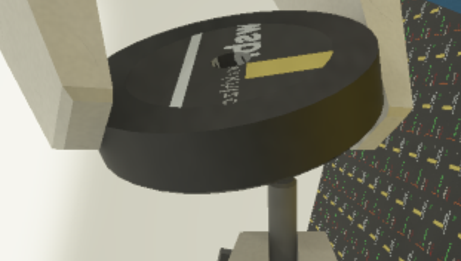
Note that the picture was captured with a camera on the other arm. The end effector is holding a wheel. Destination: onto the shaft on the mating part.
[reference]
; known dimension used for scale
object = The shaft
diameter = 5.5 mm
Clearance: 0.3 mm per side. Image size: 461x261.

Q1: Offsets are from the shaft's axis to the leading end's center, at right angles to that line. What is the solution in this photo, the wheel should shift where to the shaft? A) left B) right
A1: B
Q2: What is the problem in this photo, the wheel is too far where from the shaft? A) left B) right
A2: A
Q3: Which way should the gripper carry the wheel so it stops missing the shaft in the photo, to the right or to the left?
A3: It should carry it to the right.
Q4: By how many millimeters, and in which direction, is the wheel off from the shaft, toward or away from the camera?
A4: 4.2 mm toward the camera
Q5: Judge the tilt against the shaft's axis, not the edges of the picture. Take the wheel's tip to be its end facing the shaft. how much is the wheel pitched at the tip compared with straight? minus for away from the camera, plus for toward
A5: -4.9°
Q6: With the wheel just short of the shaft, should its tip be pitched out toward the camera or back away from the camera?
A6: Out toward the camera
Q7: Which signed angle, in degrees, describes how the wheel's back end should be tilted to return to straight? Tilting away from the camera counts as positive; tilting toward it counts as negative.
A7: +4.9°
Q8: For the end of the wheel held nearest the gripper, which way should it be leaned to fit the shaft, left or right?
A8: right
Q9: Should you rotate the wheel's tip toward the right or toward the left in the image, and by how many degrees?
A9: Toward the left, 11.2°
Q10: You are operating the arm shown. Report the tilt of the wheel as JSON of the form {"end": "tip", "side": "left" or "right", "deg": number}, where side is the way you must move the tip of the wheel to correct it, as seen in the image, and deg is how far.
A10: {"end": "tip", "side": "left", "deg": 11.2}
